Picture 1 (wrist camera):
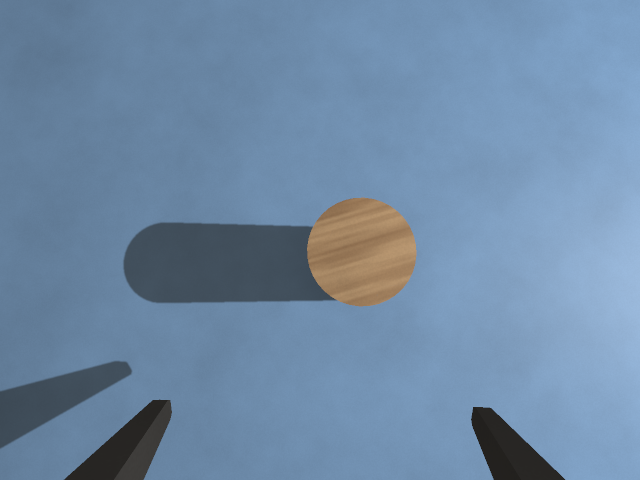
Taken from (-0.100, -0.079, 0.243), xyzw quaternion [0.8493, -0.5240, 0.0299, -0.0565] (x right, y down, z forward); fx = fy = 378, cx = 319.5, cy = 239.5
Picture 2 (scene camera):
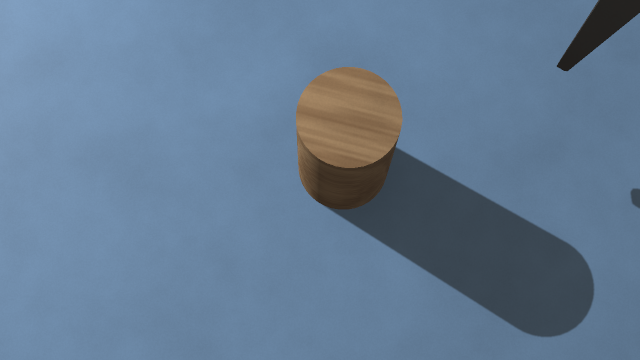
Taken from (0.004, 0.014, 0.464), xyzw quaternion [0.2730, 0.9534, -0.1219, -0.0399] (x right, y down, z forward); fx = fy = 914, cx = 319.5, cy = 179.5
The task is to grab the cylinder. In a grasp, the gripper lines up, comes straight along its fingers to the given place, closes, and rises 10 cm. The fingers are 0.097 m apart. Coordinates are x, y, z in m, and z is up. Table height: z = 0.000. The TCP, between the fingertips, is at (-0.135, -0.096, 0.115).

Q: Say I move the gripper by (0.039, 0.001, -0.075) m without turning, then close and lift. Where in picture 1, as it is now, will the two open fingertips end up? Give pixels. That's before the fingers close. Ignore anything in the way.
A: (262, 293) and (445, 297)

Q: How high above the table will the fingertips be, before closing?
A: 0.040 m

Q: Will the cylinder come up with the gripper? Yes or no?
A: No

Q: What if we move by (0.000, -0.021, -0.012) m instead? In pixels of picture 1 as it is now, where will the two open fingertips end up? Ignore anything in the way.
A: (235, 423) and (513, 430)

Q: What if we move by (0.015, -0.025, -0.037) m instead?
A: (274, 373) and (505, 378)
